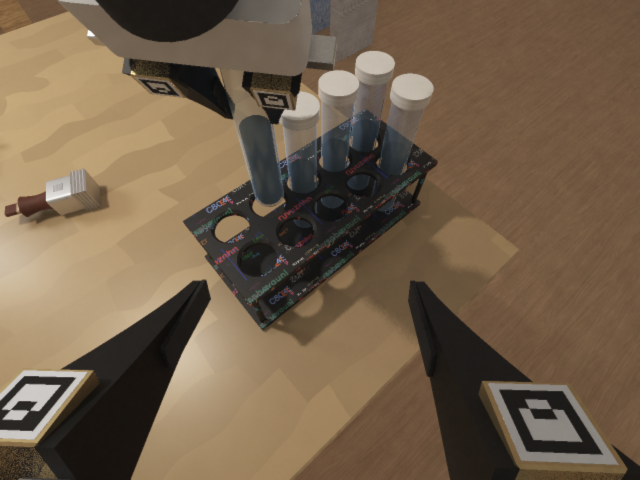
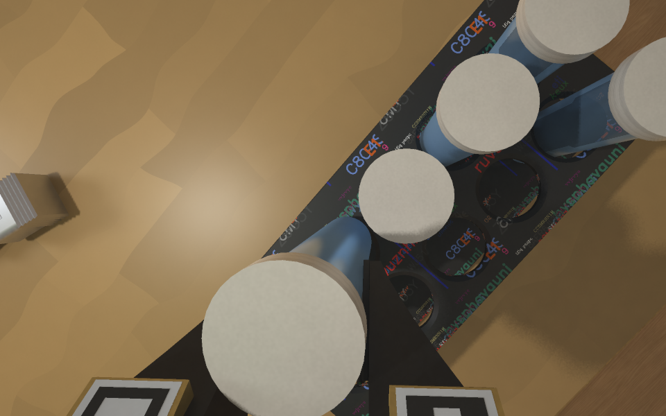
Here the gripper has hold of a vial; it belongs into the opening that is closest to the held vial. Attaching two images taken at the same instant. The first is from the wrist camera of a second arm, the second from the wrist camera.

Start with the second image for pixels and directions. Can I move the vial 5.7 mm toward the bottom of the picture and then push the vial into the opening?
Yes. It's already straight, so go ahead.
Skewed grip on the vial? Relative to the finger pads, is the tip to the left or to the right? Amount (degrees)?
1 degree right
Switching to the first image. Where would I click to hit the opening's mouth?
(268, 201)
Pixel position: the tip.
(269, 195)
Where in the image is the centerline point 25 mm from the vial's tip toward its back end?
(265, 175)
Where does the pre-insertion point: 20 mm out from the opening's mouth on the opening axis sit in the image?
(265, 185)
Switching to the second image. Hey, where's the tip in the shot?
(346, 241)
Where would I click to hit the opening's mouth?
(346, 253)
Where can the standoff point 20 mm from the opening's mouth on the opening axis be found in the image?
(342, 259)
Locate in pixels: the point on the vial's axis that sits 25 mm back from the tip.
(341, 249)
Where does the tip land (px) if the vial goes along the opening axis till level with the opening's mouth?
(346, 241)
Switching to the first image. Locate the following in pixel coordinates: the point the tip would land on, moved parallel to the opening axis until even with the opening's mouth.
(269, 196)
